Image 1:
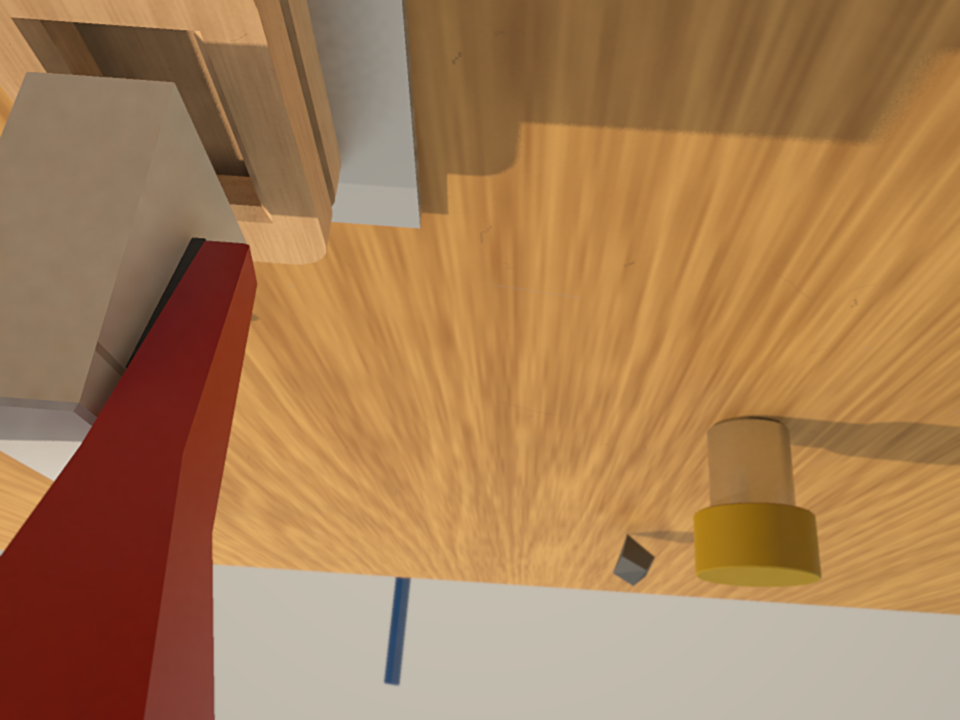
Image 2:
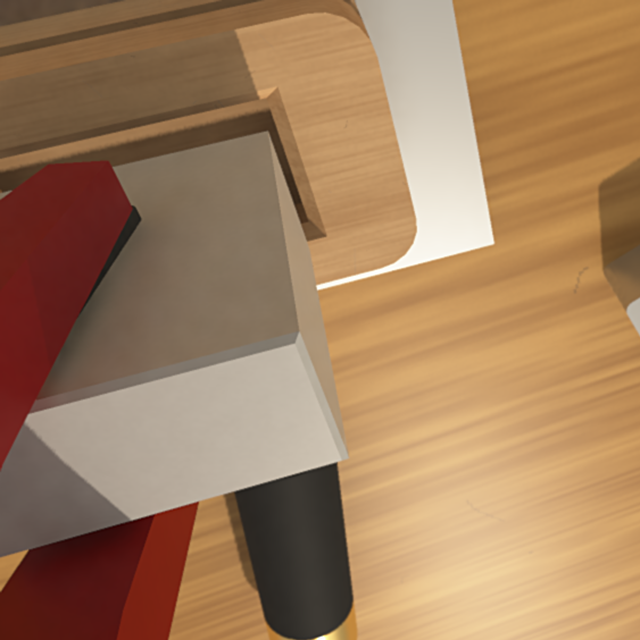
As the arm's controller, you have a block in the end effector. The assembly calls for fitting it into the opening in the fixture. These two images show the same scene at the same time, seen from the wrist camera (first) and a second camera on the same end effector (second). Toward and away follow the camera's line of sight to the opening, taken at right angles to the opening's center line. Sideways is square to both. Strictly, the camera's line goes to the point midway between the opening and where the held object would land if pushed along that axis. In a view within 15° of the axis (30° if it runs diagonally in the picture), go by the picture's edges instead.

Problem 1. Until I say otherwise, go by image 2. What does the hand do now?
It's lined up and straight, so slide it straight in.
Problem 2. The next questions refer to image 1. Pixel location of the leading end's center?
(155, 167)
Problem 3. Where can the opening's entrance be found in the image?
(164, 137)
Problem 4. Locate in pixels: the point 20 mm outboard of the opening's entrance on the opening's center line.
(130, 251)
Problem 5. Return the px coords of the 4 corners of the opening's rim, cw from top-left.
(34, 30), (189, 42), (259, 216), (145, 207)
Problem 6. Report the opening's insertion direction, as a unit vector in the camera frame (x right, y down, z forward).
[0.07, -0.91, 0.40]
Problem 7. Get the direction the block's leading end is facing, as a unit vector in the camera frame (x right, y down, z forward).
[0.07, -0.91, 0.41]
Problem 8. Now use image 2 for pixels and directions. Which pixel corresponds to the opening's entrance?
(150, 203)
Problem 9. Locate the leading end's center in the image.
(150, 224)
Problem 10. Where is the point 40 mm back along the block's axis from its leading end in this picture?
(142, 425)
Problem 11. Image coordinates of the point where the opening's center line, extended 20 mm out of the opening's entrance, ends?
(148, 285)
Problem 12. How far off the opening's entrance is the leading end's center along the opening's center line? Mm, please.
5.5 mm
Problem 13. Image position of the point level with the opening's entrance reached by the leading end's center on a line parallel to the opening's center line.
(150, 203)
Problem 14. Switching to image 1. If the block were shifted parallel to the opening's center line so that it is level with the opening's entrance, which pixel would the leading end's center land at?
(163, 137)
